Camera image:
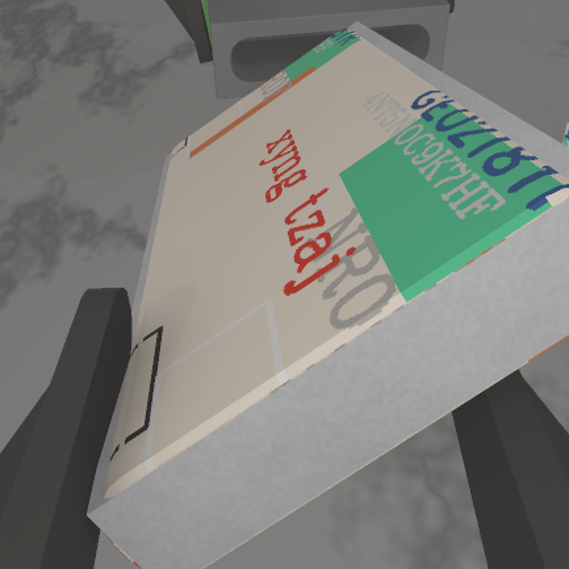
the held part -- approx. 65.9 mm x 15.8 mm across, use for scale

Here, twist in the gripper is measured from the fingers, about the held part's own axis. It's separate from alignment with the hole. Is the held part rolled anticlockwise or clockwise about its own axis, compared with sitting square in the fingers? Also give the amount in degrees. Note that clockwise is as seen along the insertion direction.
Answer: Anticlockwise, 33°
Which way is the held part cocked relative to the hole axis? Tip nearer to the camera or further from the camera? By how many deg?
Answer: Further, 17°
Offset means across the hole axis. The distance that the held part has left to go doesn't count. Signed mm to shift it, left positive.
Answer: -22 mm
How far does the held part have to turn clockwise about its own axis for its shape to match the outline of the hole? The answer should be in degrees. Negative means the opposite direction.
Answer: 32
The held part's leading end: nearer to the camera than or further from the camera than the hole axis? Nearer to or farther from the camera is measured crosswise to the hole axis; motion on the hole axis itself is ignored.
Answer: Nearer
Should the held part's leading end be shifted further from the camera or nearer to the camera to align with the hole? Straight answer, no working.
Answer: Further
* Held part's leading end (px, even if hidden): [272, 110]
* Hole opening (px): [331, 53]
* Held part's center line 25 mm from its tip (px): [282, 137]
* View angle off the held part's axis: 16°
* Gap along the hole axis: 34 mm
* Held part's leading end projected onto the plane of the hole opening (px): [259, 53]
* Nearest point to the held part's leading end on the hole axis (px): [356, 109]
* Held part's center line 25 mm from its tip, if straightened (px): [285, 164]
